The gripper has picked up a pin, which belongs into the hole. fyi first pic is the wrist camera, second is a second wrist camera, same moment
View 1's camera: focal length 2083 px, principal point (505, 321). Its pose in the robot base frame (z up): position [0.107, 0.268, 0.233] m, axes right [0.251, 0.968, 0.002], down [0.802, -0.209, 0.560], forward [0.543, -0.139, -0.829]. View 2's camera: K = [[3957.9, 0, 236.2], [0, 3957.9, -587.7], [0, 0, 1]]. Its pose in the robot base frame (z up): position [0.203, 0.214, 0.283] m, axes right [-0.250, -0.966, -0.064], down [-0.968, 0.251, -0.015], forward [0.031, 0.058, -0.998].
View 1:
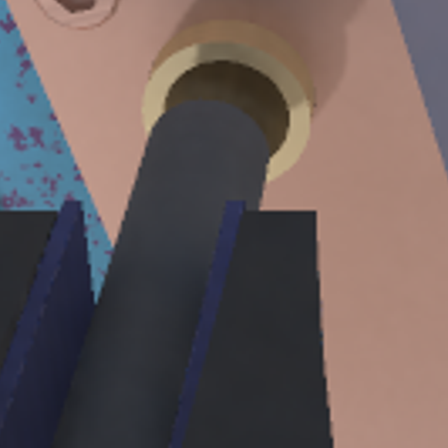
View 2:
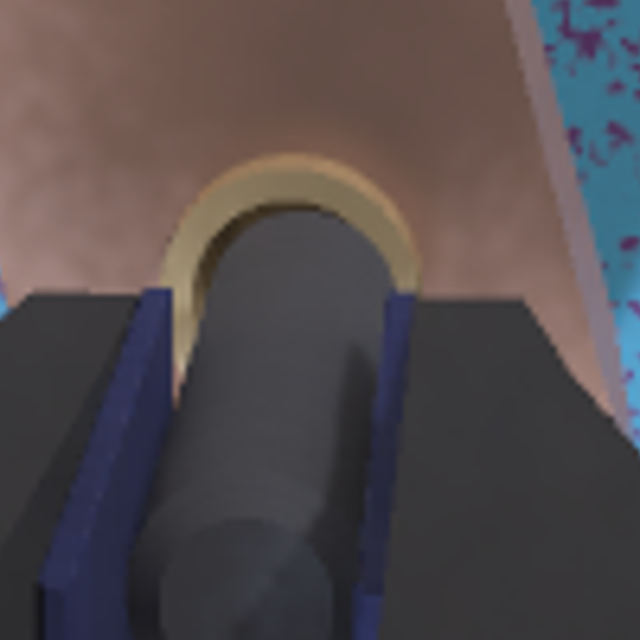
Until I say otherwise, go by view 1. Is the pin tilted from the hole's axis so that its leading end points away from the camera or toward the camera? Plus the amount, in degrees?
away, 1 degree
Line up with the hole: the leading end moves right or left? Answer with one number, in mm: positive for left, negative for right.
-1
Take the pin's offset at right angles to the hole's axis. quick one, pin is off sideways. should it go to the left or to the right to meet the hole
to the right
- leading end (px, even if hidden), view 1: (210, 145)
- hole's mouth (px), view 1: (226, 116)
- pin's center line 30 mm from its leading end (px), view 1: (147, 388)
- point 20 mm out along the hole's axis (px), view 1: (191, 269)
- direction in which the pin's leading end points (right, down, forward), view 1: [0.00, -0.54, 0.84]
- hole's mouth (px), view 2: (289, 298)
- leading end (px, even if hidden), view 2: (304, 298)
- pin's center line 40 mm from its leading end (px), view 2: (252, 570)
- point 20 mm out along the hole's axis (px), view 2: (263, 401)
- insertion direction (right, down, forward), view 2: [0.06, 0.02, 1.00]
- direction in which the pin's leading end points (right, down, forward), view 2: [0.06, -0.01, 1.00]
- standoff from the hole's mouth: 3 mm
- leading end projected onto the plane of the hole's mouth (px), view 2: (307, 285)
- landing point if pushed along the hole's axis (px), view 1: (215, 124)
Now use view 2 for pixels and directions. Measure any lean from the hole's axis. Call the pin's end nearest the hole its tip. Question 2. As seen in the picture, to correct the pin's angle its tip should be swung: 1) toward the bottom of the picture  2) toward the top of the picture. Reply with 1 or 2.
1
